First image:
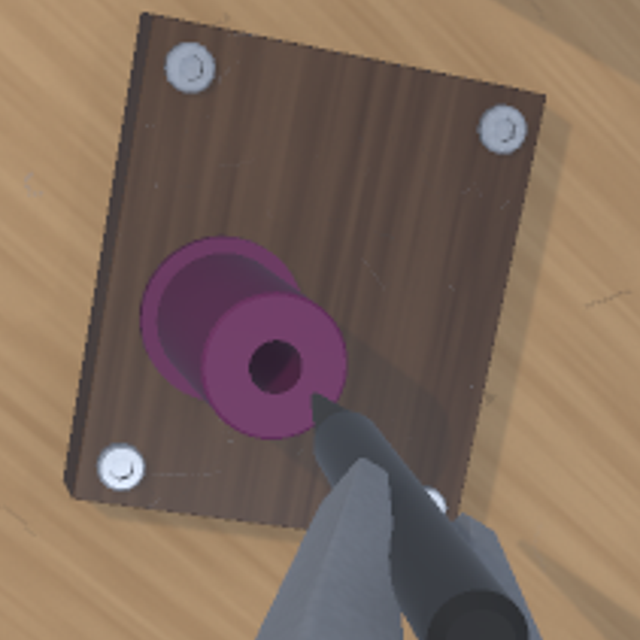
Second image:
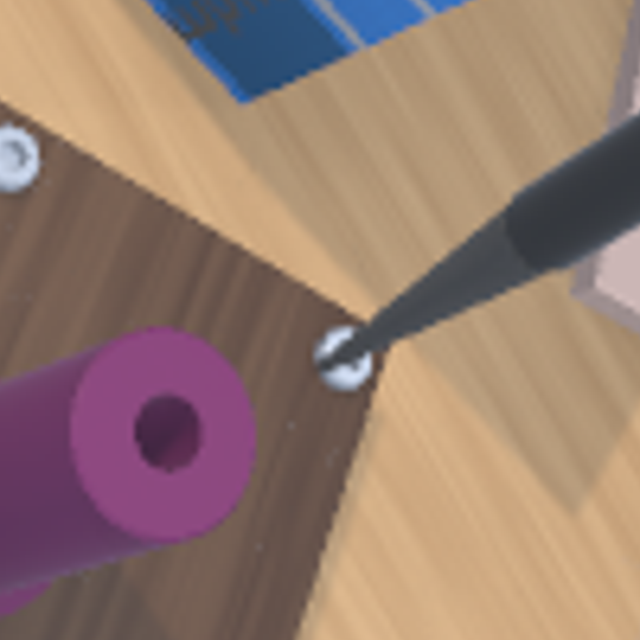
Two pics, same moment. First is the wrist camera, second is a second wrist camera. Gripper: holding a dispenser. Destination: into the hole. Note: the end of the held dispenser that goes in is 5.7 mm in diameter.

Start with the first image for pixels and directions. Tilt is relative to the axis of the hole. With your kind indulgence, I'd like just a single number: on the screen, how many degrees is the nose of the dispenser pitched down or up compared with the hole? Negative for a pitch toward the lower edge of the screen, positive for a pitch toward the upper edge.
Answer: -4°

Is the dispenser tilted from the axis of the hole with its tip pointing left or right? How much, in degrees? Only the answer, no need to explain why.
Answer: 8° right

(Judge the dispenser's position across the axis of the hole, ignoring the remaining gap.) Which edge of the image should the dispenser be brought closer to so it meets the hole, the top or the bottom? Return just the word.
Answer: bottom

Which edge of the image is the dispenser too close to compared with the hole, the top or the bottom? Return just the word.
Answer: top
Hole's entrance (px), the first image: (275, 367)
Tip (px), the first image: (315, 397)
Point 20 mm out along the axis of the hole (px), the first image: (314, 402)
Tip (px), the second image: (321, 368)
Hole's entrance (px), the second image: (168, 432)
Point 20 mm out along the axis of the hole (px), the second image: (311, 385)
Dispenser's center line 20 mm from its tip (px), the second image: (455, 284)
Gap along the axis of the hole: 22 mm
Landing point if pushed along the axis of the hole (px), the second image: (167, 420)
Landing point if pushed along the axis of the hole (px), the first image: (272, 359)
